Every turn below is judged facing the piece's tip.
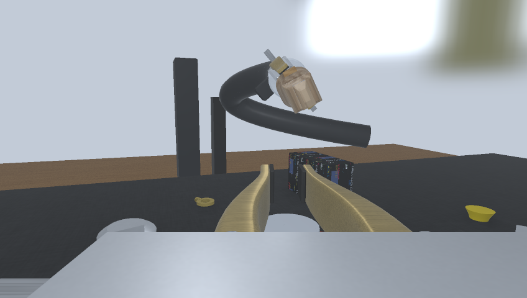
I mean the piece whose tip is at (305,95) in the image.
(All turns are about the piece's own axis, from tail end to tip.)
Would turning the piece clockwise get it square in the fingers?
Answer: no

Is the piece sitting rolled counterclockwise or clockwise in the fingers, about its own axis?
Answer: clockwise
